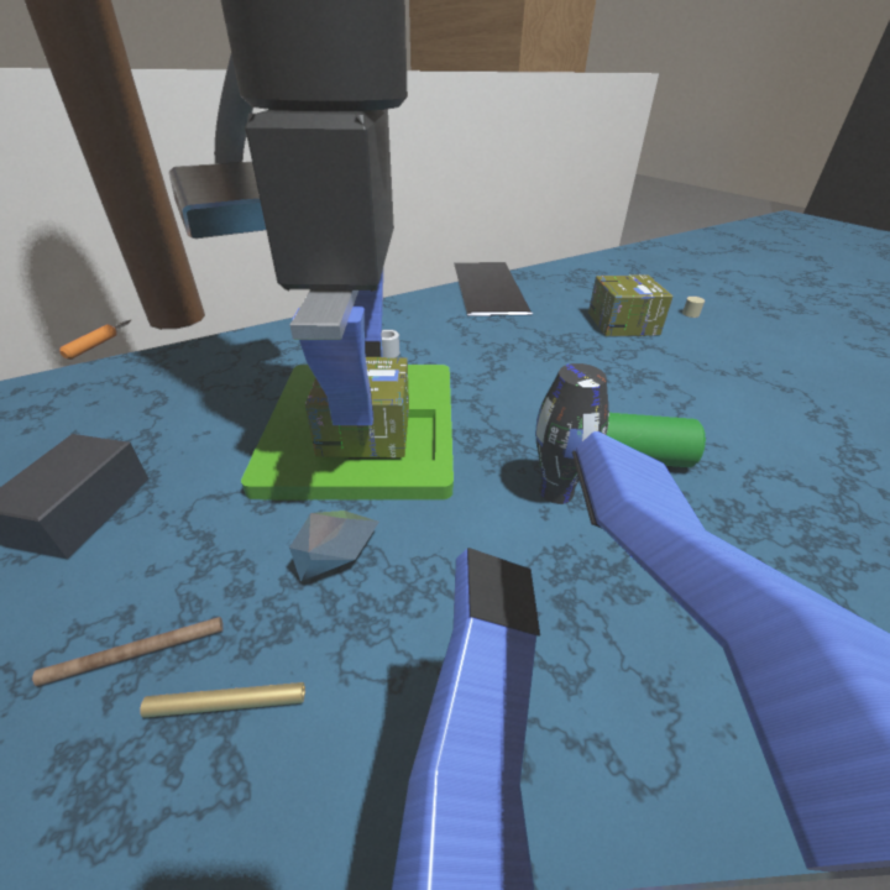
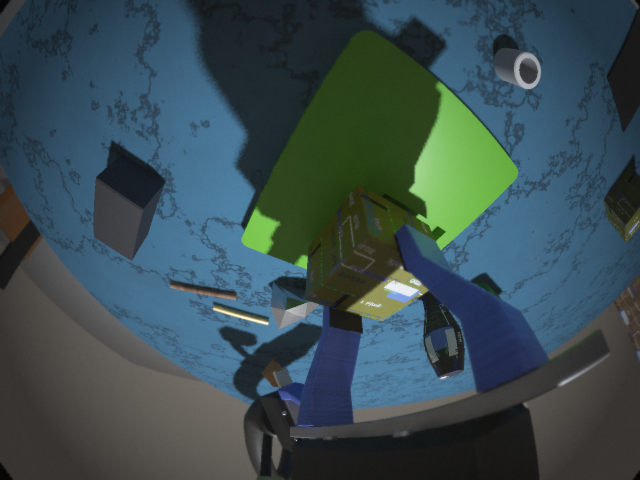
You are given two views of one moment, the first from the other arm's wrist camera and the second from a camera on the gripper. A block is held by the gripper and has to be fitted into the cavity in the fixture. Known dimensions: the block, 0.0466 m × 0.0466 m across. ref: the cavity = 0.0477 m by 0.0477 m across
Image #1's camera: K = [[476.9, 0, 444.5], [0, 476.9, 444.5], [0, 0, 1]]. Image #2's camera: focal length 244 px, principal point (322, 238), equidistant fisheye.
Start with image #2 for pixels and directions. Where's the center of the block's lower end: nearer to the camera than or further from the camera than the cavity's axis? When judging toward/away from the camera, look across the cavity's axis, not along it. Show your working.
Image #2: leading end at (368, 235), cavity at (390, 242)
Image #1: leading end at (365, 431), cavity at (393, 433)
Let g be the gap along the axis, d the offset away from image #2's camera, and s the offset to the right in image #2
s ≈ -10.7 mm
In image #2 it looks -6.5 mm out along the axis: 0.73 g + 0.68 d + 0.04 s = -6.5
In image #1 it looks 2.0 mm out along the axis: 0.8 g - 0.45 d + 0.41 s = 2.0
Solving: g = 1.8 mm, d = -10.9 mm
=> nearer
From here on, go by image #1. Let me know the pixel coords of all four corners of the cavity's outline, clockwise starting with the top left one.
(356, 408), (435, 409), (435, 460), (344, 460)
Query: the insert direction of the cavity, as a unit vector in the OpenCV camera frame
[-0.01, 0.78, 0.63]
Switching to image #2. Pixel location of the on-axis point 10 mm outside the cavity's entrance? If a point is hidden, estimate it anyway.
(393, 256)
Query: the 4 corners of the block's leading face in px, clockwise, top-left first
(358, 184), (426, 224), (374, 272), (310, 246)
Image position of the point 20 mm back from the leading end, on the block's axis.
(373, 265)
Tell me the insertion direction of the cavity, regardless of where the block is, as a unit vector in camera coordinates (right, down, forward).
[0.00, -0.69, 0.72]
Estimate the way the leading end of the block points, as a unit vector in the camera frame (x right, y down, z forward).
[0.00, -0.69, 0.72]
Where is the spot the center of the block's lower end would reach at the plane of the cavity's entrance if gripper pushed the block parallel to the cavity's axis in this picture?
(368, 233)
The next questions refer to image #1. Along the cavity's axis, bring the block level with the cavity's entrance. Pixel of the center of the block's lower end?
(366, 433)
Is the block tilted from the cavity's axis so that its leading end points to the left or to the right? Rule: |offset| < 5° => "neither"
neither
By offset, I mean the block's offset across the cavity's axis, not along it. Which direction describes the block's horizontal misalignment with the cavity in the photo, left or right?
Left
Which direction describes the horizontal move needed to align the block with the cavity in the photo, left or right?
Right
